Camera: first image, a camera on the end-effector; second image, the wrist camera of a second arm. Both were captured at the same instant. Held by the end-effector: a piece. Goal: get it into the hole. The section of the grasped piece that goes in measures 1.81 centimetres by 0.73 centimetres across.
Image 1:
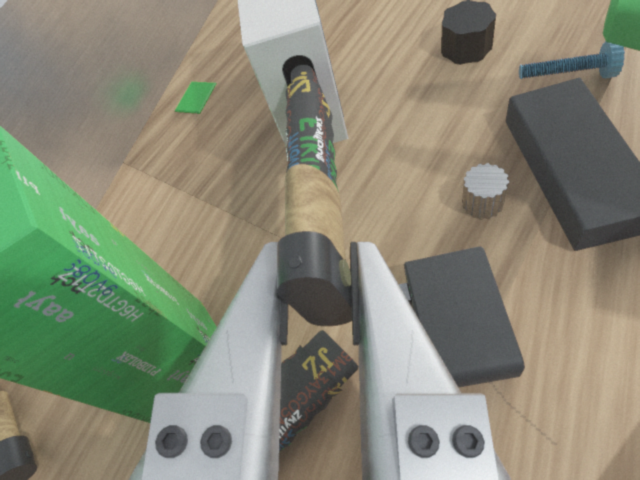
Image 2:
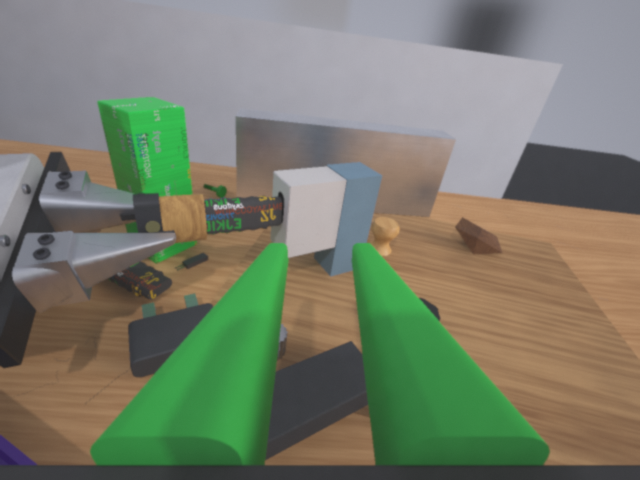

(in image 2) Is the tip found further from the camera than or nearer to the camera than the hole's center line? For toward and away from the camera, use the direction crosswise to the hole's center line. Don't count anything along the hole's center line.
Nearer
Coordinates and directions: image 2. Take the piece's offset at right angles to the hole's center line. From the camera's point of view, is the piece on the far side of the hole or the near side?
The near side
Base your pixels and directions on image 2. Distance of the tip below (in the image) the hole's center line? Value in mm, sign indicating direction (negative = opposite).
1.9
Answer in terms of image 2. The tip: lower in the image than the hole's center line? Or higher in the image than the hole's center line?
Lower
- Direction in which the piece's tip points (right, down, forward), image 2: [0.91, -0.11, 0.40]
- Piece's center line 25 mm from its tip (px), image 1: [311, 145]
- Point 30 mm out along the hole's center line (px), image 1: [316, 152]
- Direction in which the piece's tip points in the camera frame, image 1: [-0.05, -0.85, 0.52]
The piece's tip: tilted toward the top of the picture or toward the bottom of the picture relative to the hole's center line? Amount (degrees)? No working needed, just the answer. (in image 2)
4 deg down
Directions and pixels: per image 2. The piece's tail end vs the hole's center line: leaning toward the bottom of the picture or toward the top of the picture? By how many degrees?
4 deg up
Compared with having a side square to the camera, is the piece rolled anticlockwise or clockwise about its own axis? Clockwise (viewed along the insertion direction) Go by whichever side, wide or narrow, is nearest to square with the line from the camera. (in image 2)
Clockwise
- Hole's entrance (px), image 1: [302, 82]
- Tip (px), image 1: [308, 86]
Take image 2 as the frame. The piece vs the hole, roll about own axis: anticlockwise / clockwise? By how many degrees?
7 deg anticlockwise
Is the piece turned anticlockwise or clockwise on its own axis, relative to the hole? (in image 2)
Anticlockwise
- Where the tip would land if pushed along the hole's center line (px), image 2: [281, 210]
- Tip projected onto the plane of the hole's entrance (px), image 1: [308, 84]
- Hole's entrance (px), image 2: [280, 207]
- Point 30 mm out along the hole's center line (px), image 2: [231, 215]
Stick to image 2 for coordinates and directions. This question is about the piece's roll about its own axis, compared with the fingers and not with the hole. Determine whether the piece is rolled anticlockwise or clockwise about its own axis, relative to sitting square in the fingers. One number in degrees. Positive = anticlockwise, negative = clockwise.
19
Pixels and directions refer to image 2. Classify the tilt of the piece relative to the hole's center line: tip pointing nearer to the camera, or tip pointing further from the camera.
Nearer
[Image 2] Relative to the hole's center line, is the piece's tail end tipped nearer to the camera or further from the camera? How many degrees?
5 deg further
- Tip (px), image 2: [279, 211]
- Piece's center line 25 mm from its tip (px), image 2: [237, 214]
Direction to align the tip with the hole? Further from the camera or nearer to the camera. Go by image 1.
Nearer
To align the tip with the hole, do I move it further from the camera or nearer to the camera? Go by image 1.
Nearer
